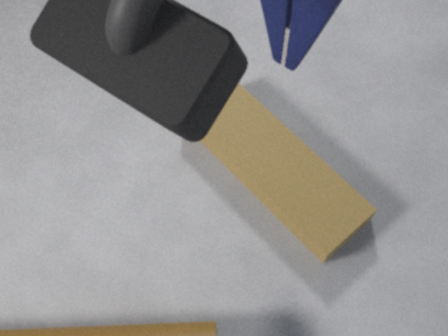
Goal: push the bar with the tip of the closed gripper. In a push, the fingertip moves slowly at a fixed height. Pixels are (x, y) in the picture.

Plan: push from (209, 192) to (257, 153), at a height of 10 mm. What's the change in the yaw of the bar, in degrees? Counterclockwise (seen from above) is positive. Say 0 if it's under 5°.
-12
